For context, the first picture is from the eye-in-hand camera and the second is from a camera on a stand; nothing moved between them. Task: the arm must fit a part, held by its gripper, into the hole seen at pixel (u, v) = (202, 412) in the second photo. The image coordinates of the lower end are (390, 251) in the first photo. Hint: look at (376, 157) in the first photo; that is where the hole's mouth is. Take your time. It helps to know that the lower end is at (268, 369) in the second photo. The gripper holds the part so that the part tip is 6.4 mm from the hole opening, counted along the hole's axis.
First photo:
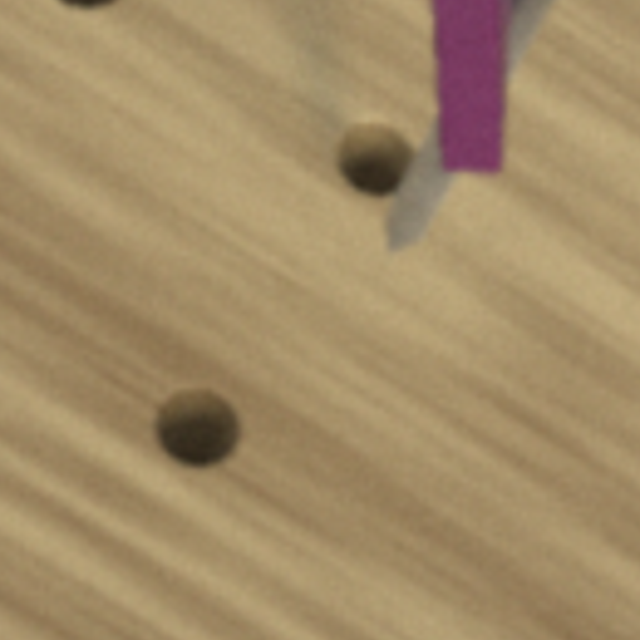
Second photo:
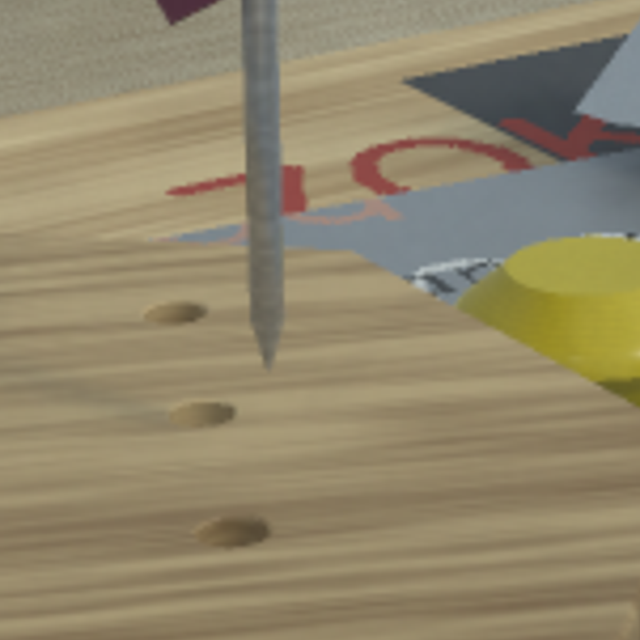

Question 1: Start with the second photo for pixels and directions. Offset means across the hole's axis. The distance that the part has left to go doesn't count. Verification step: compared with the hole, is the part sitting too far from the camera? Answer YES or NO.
NO

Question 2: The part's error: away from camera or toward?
Toward the camera.

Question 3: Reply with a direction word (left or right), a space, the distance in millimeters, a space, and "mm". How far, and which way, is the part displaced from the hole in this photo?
right 5.4 mm

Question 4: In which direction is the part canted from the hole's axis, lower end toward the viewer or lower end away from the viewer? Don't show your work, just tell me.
toward

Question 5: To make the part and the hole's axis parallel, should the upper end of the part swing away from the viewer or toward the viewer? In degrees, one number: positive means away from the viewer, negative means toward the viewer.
-6
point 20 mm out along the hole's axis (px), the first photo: (424, 18)
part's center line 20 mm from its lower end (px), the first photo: (472, 98)
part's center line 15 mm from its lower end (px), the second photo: (263, 178)
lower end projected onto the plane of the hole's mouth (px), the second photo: (273, 446)
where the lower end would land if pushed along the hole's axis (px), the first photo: (376, 287)
